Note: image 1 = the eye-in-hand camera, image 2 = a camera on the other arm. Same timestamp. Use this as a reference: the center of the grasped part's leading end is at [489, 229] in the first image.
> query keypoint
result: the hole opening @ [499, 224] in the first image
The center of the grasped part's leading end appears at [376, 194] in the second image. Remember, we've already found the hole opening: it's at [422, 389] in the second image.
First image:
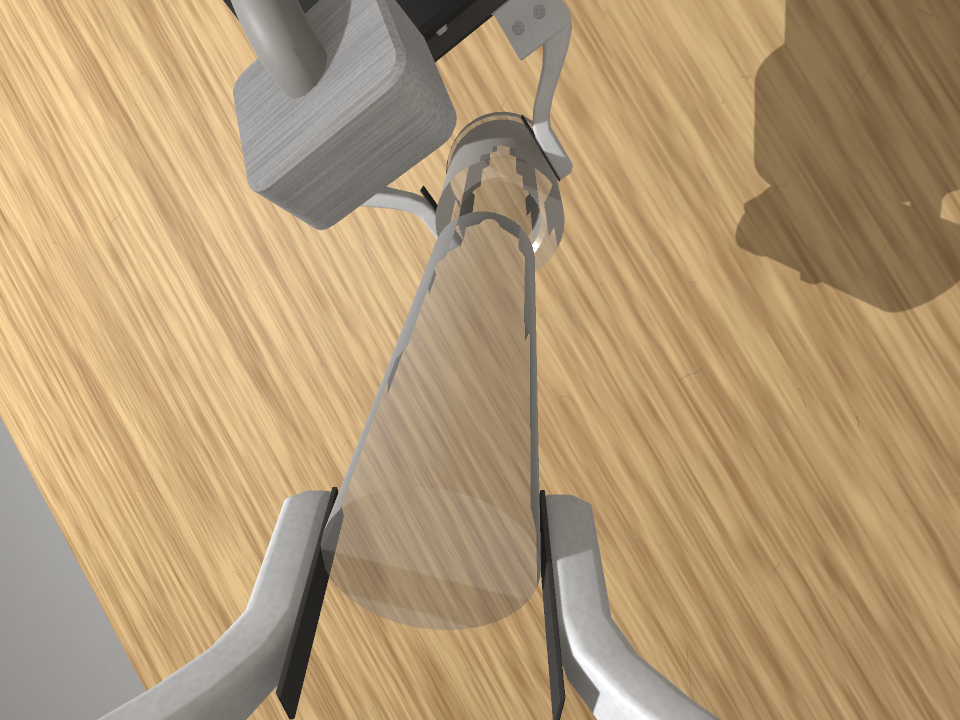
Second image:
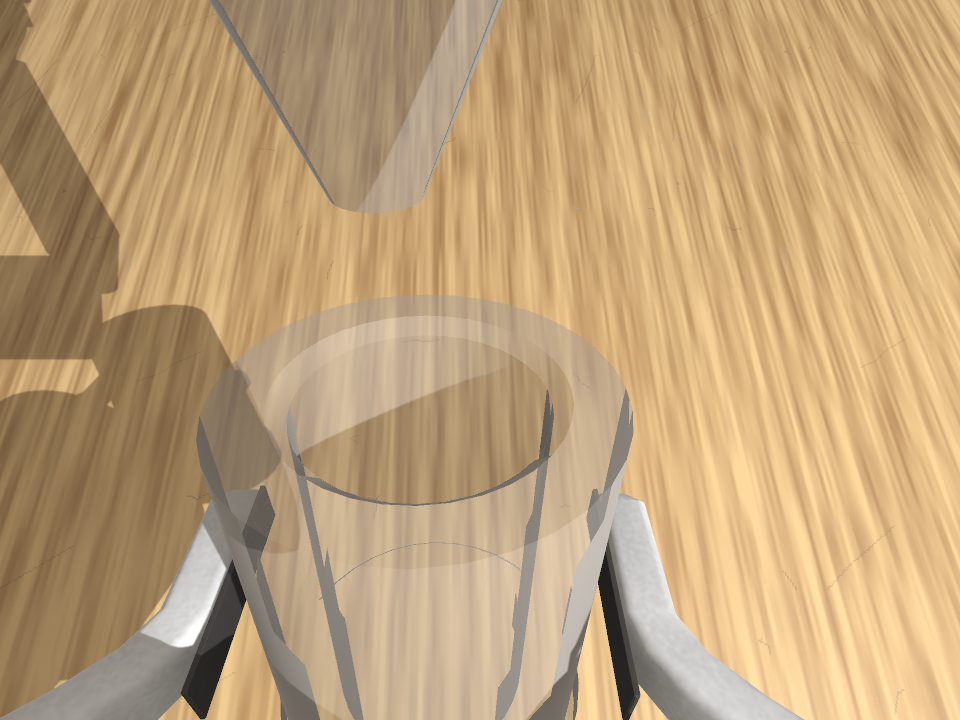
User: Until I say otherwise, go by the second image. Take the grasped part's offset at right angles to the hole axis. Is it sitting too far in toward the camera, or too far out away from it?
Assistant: Too far in toward the camera
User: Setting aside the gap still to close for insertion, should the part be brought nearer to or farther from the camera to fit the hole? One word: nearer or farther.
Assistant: farther
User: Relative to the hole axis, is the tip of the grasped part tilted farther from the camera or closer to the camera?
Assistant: farther
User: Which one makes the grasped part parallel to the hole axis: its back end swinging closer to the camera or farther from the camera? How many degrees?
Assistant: farther, 3°
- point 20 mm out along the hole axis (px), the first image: [498, 247]
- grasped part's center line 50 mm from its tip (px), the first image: [476, 300]
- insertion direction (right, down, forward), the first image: [0.04, -0.58, 0.81]
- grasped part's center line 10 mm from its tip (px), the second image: [364, 44]
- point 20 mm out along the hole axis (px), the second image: [416, 217]
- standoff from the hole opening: 24.6 mm
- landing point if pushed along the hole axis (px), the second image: [395, 439]
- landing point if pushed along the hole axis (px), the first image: [491, 202]
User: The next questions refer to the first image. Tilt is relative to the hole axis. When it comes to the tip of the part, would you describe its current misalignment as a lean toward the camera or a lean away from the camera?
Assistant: Away
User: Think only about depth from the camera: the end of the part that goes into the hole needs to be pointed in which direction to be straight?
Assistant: Toward the camera
